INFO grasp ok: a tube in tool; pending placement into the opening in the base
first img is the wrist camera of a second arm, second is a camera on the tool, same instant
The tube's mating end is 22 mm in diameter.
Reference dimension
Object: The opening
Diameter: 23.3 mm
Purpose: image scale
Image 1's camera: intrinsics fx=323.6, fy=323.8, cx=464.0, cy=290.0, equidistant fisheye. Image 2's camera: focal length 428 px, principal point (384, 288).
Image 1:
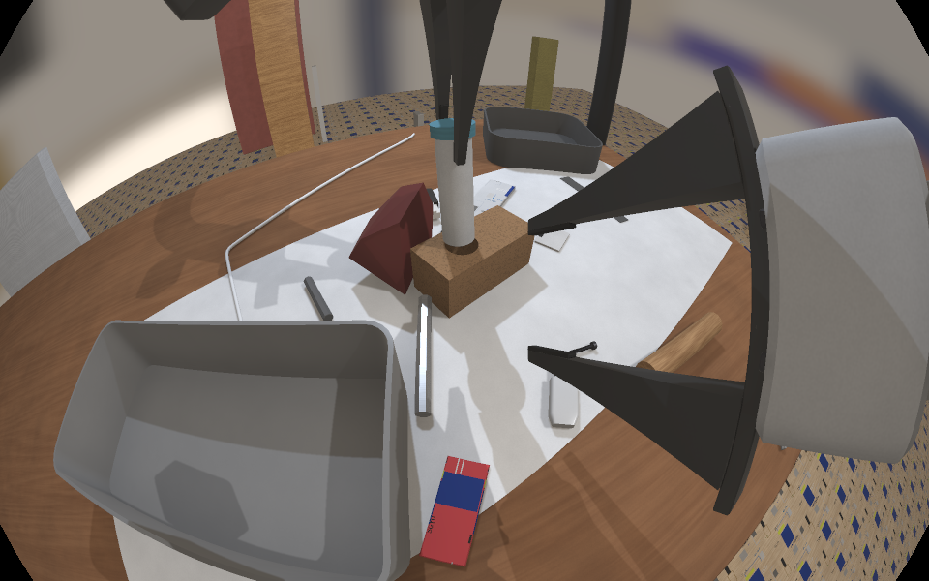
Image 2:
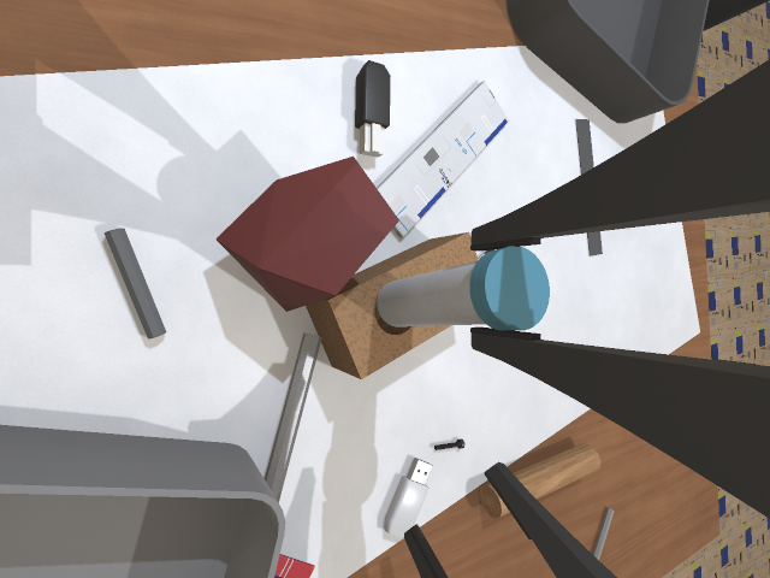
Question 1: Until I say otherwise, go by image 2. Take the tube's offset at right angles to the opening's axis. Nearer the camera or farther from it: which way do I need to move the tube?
Farther from it.
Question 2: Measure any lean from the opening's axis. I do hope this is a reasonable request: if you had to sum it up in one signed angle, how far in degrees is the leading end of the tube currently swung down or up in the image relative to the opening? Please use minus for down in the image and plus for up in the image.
-5°
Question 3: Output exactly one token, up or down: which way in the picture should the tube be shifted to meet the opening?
down
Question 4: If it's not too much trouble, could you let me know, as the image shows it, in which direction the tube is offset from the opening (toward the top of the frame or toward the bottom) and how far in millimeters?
Toward the top of the frame, 3.4 mm
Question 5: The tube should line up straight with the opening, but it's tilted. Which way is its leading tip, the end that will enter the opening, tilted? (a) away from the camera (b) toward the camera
a
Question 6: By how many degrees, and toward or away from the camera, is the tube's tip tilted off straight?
3 degrees, away from the camera.
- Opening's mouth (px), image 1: (461, 244)
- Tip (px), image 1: (458, 238)
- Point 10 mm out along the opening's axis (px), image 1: (462, 232)
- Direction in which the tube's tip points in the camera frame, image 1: [0.04, 0.74, 0.67]
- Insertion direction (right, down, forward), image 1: [-0.03, 0.69, 0.73]
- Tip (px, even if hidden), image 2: (397, 303)
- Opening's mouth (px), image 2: (396, 310)
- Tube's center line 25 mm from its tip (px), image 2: (424, 300)
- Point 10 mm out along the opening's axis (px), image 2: (407, 311)
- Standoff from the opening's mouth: 2.5 mm
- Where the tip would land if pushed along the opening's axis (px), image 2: (394, 303)
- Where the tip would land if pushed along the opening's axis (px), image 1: (458, 241)
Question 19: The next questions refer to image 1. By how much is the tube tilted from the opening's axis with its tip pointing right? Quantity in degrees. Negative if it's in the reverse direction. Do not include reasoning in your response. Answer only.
+4
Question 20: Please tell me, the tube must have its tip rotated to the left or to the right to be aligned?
To the left.
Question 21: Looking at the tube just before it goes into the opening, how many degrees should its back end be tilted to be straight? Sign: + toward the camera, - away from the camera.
+4°
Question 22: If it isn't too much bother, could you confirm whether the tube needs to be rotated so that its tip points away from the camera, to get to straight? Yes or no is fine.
Yes
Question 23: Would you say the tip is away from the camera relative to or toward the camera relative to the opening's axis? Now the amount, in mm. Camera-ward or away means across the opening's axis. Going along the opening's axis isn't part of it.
3.0 mm away
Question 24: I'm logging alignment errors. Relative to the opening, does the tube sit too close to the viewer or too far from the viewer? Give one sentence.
It sits too far from the viewer.
